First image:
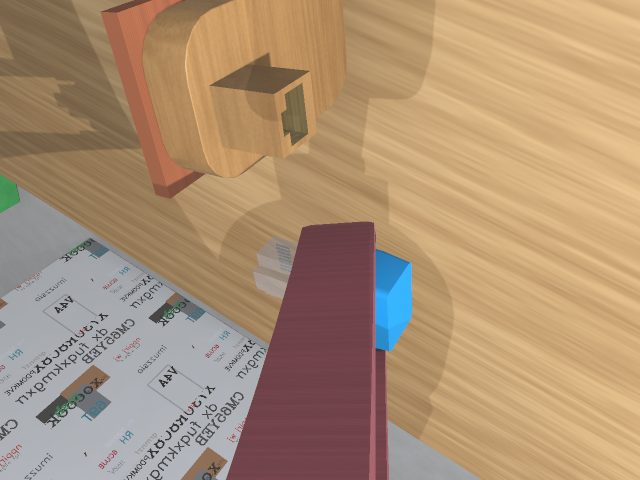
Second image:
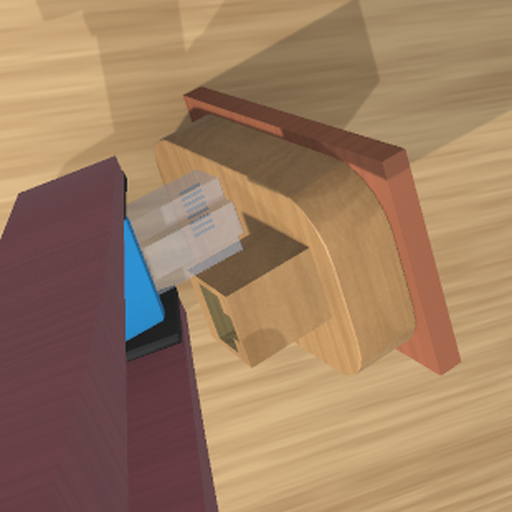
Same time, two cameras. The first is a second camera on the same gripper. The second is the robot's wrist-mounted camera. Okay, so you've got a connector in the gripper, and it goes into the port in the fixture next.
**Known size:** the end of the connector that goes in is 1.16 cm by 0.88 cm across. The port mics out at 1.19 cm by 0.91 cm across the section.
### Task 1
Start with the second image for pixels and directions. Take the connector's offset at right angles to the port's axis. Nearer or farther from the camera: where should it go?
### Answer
farther
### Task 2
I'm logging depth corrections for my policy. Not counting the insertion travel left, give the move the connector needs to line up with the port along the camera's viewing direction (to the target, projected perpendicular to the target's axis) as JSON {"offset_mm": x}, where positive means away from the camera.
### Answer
{"offset_mm": 30.1}
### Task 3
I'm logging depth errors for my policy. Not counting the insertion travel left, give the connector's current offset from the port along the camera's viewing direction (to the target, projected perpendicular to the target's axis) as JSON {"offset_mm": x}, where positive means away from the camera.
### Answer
{"offset_mm": -30.1}
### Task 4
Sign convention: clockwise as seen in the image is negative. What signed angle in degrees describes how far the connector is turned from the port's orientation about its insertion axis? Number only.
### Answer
3
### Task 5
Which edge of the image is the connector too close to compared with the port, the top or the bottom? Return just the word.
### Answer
top
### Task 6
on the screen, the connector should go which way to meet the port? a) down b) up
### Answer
a
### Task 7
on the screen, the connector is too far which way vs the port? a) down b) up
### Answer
b
